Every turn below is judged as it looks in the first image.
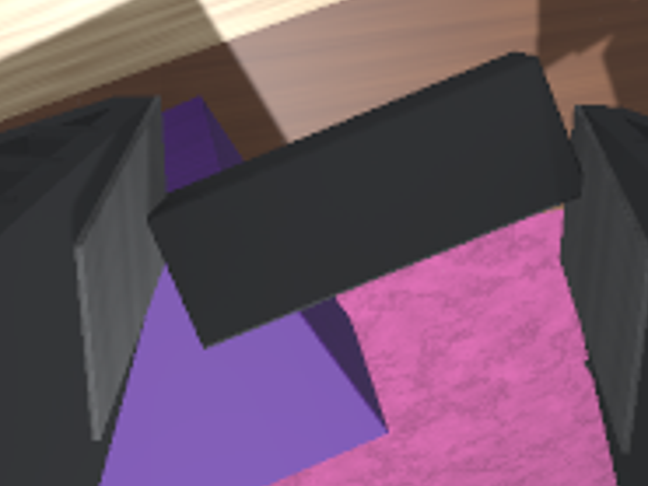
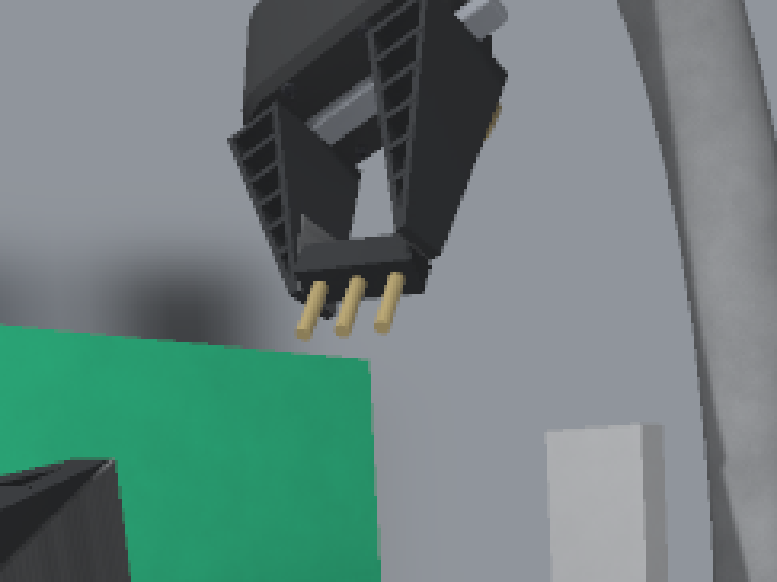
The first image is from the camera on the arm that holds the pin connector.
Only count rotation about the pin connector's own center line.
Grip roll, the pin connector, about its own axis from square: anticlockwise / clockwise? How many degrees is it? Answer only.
anticlockwise, 23.4°
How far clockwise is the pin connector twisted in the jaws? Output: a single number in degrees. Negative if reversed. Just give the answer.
-23.4
